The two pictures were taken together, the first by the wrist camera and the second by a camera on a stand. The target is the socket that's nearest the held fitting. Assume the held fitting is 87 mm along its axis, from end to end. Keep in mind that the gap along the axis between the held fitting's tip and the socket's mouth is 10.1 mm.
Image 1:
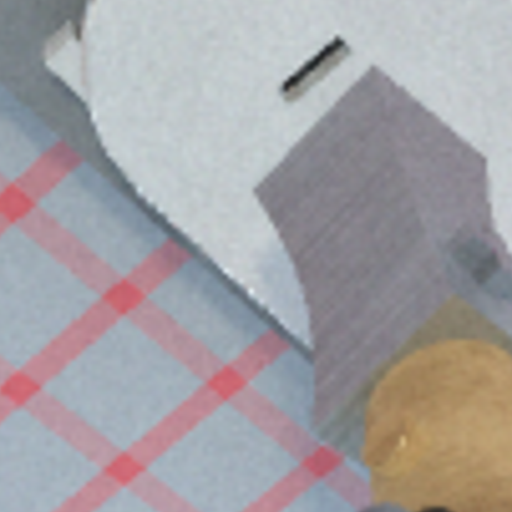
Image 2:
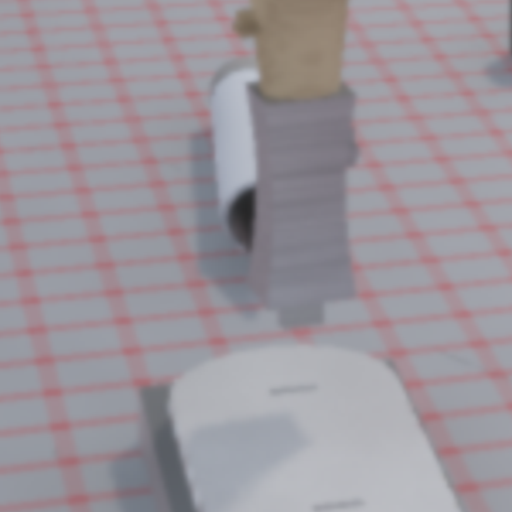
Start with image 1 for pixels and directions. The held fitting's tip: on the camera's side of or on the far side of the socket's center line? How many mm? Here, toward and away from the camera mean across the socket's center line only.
0.9 mm to the far side
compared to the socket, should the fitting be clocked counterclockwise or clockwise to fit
clockwise
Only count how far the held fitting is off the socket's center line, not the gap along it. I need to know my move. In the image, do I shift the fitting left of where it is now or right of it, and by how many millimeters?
Left of it, 1.6 mm
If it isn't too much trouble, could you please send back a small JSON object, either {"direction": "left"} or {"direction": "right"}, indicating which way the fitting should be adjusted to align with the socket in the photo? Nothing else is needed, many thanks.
{"direction": "left"}
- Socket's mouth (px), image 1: (314, 70)
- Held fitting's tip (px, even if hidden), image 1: (358, 139)
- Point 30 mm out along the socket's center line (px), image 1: (381, 281)
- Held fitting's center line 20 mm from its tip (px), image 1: (405, 283)
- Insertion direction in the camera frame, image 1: [-0.21, -0.66, 0.72]
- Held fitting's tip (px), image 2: (302, 325)
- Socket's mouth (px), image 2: (293, 389)
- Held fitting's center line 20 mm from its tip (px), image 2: (301, 191)
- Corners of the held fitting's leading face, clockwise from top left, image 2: (278, 327), (322, 321), (325, 324), (281, 331)
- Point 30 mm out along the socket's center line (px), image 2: (292, 189)
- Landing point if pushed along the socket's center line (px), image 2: (302, 392)
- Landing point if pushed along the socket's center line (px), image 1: (337, 74)
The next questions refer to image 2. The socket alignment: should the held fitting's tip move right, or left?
Left
